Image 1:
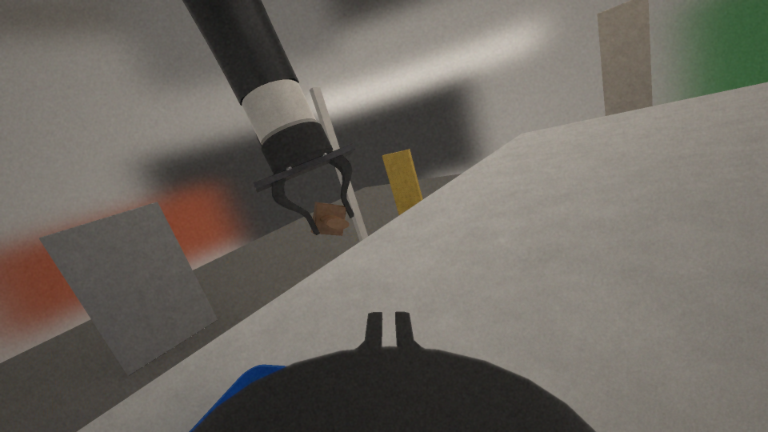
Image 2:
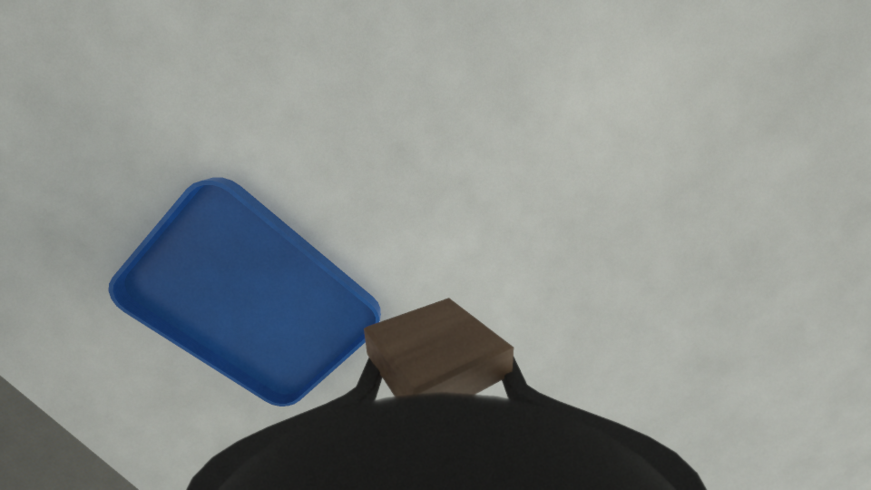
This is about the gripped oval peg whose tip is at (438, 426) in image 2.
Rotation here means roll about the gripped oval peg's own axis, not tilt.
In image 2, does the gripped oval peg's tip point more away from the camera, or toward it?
away

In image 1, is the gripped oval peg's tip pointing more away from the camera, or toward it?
toward

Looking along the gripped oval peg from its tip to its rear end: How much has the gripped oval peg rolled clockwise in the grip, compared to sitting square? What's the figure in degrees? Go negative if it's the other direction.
31.9

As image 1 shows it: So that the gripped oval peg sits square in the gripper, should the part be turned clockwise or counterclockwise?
counterclockwise
